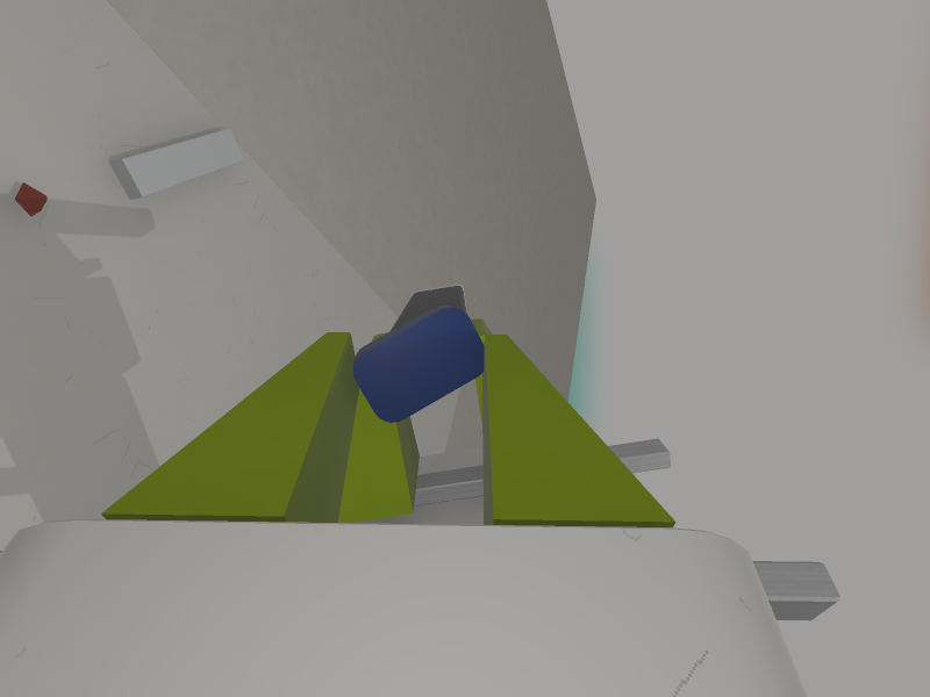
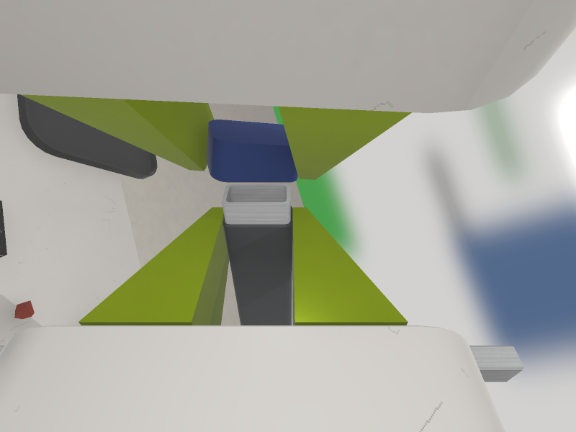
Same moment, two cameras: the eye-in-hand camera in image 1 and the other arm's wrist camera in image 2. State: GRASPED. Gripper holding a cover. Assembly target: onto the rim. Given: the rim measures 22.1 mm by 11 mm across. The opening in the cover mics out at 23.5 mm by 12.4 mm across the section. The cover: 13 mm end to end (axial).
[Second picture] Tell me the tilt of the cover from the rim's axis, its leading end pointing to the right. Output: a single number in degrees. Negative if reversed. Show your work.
Leading end at (252, 169)
10 mm back along its center line: (256, 140)
If it were straight, that would be at (250, 141)
The difference has a component of 6.6 px to the right
At about 3.28 px/mm, that's 6.6 / 3.28 = 2.0 mm
Its back end leans asin(2.0 / 10) = 12° that way, so its leading end points to the left
=> -12
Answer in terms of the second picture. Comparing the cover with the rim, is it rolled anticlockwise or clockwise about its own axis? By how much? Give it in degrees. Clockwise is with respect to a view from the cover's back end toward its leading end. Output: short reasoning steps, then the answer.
Across its leading end, its midline runs from (208, 168) to (292, 170)
Matched to the rim, that would run from (208, 161) to (295, 176)
So it's rolled about 19° anticlockwise
=> 19° anticlockwise
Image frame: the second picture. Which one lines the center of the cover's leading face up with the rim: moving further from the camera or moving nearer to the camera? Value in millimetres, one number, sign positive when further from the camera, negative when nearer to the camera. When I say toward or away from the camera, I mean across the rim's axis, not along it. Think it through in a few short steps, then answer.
The second picture: leading end at (252, 169), rim at (257, 193)
The first picture: leading end at (416, 357), rim at (425, 362)
Let g be the gap along the axis, d the offset away from the second picture's camera, and s the offset to the right in the second picture
s ≈ -0.8 mm
In the second picture it looks 7.9 mm out along the axis: 0.82 g + 0.58 d = 7.9
In the first picture it looks -0.7 mm out along the axis: 0.27 g - 0.84 d - 0.47 s = -0.7
Solving: g = 7.1 mm, d = 3.6 mm
=> -3.6
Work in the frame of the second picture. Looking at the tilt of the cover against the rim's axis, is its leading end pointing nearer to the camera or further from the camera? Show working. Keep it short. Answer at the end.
If it were straight, the cover would be seen about 59° from end-on
It's seen about 63° from end-on
Its back end leans 63 - 59 = 4° further from the camera, so its leading end points nearer to the camera
=> Nearer
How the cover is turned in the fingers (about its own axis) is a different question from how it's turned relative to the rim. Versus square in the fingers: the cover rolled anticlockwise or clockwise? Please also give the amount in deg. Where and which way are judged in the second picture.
29° anticlockwise
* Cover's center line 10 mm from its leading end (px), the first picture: (421, 363)
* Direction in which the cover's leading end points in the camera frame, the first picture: [-0.19, -0.12, 0.97]
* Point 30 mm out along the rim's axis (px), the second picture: (250, 102)
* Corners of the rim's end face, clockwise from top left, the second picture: (226, 184), (290, 184), (290, 203), (220, 203)
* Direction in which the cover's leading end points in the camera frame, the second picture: [-0.19, 0.81, 0.56]
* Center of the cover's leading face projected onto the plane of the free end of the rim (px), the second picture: (254, 187)
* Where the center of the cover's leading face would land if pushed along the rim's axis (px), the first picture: (418, 350)
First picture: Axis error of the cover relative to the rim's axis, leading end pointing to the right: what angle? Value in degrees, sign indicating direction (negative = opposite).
-8
